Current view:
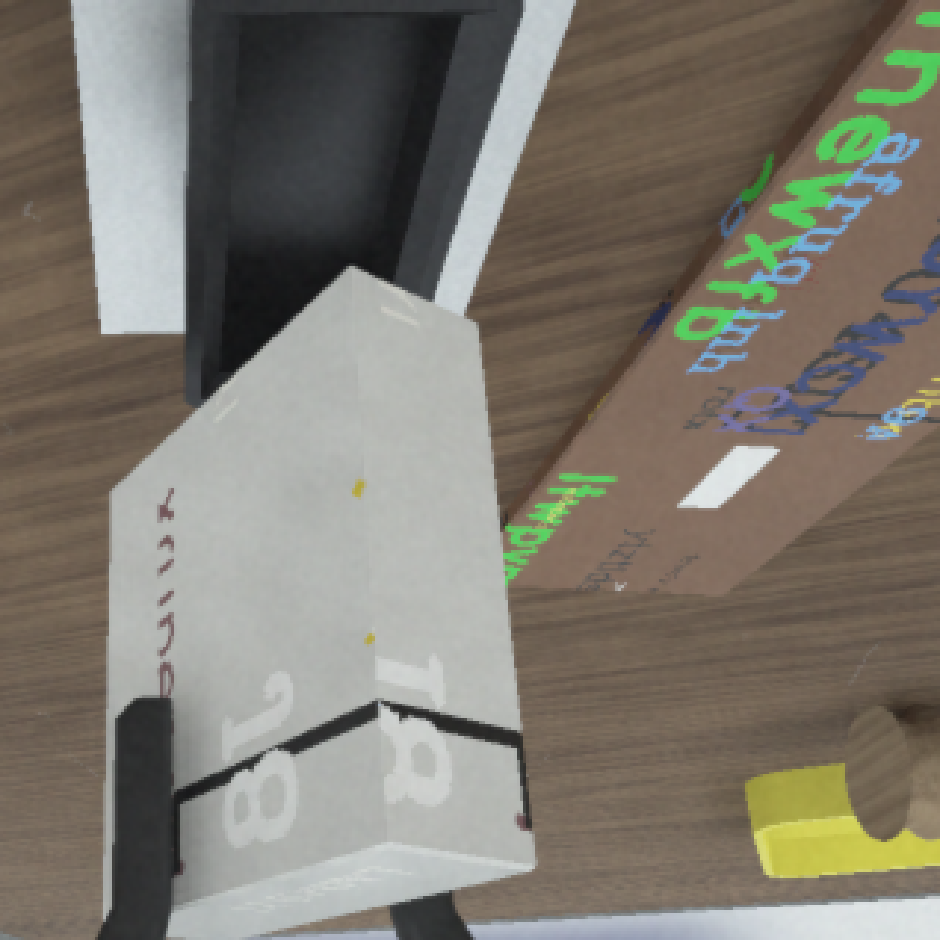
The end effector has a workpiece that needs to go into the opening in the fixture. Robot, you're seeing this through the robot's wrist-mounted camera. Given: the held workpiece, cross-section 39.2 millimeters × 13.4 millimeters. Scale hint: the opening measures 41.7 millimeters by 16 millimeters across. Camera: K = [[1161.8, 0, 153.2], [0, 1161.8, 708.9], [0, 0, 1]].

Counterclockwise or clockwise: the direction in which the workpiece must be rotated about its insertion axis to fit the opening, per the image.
counterclockwise
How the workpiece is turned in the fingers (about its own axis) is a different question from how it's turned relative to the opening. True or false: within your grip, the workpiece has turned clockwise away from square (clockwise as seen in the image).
True
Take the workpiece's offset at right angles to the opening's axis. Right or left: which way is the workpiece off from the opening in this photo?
It's off to the left.
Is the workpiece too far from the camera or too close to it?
Too far from the camera, by 10.0 mm.
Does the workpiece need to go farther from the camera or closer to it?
Closer to the camera, by 10.0 mm.
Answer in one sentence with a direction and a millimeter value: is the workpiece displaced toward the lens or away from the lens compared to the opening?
It is displaced 10.0 mm away from the lens.
